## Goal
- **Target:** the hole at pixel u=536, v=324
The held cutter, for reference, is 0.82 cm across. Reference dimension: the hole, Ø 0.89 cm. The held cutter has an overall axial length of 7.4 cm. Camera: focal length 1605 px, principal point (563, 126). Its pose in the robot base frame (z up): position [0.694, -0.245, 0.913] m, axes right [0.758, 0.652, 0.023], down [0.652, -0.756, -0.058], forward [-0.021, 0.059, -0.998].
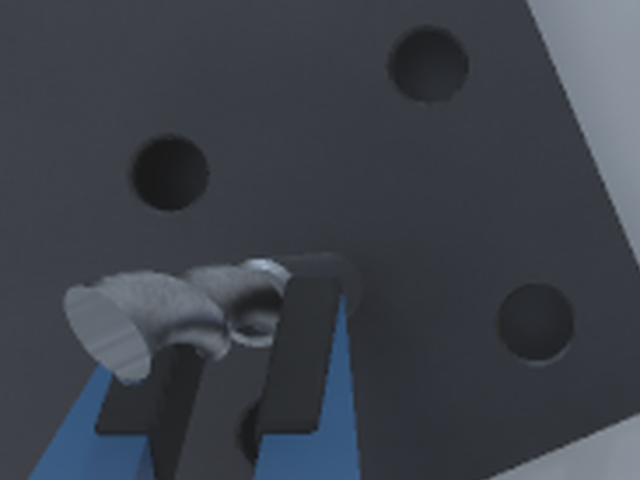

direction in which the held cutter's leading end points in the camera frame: [0.06, 0.06, 1.00]
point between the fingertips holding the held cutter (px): (247, 313)
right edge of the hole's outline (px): (573, 324)
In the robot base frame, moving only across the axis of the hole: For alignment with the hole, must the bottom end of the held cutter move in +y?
yes
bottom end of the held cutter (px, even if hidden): (328, 288)
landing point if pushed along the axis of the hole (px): (337, 285)
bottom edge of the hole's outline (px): (536, 361)
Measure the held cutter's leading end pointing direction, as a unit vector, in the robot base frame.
[0.06, 0.05, -1.00]
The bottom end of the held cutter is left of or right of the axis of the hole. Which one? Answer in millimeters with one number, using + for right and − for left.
-23.8
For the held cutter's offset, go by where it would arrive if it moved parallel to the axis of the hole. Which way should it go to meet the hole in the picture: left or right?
Right
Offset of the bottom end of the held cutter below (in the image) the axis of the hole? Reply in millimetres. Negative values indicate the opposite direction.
-4.7
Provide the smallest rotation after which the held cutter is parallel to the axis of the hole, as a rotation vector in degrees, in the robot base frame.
[-3, 4, 0]
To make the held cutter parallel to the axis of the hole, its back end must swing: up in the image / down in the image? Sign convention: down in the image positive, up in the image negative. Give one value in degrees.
0
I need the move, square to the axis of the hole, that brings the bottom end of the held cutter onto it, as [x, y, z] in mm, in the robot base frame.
[21.1, 12.0, 0.0]
